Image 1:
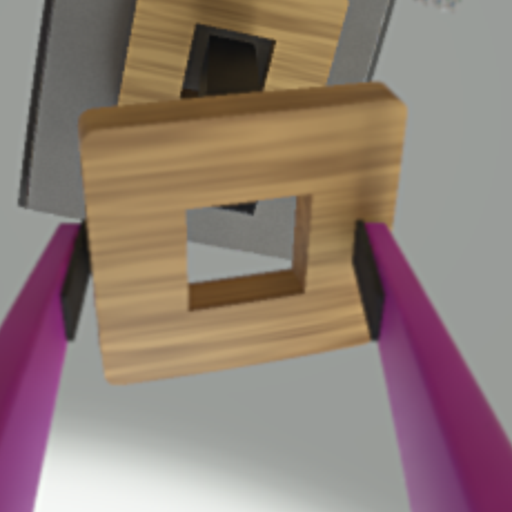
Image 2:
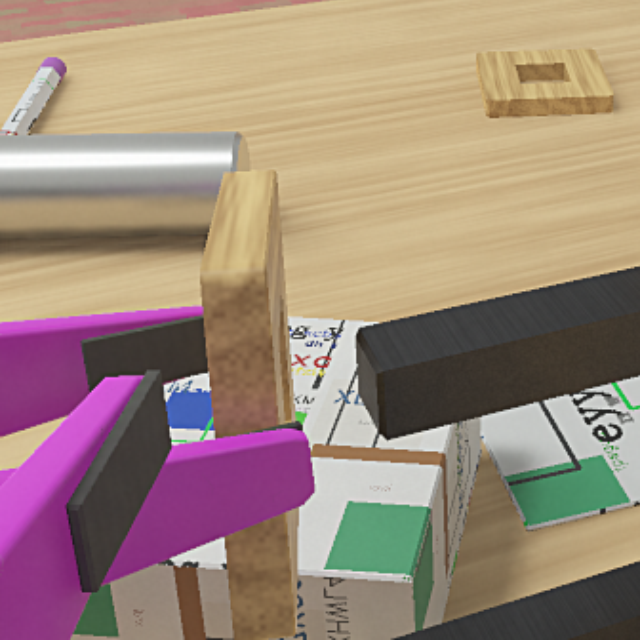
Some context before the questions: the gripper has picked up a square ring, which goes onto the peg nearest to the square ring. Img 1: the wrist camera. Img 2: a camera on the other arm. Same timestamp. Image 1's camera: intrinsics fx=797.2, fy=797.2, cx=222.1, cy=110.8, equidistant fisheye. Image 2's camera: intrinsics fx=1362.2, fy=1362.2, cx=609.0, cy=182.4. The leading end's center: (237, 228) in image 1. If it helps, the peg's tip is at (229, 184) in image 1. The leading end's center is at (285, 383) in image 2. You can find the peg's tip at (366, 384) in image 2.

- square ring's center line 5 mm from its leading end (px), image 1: (245, 246)
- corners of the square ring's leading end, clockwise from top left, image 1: (75, 108), (389, 79), (360, 317), (101, 358)
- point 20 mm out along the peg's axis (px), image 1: (230, 250)
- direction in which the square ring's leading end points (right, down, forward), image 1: [-0.23, -0.43, 0.87]
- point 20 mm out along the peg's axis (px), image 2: (213, 421)
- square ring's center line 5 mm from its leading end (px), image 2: (245, 386)
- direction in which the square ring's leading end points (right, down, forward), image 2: [0.98, -0.06, 0.20]
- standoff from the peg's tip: 10 mm
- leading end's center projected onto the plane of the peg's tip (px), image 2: (362, 365)
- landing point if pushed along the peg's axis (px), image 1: (236, 197)
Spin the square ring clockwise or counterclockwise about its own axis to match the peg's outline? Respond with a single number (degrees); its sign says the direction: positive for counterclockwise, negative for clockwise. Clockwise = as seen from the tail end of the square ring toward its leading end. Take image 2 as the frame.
-12.4
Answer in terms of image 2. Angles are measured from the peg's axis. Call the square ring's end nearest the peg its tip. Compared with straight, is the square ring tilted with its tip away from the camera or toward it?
It's tilted with its tip toward the camera.
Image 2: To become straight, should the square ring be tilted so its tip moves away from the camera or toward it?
It should be tilted so its tip moves away from the camera.
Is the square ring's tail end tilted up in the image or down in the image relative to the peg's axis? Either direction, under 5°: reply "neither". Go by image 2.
up
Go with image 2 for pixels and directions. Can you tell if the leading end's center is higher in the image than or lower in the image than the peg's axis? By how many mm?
higher, 3 mm
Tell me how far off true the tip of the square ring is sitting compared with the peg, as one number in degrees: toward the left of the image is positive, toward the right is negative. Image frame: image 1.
13.5°
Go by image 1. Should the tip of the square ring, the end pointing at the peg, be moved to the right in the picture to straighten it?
Yes
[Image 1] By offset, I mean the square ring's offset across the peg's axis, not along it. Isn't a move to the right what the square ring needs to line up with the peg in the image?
No
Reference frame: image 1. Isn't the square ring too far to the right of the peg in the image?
Yes
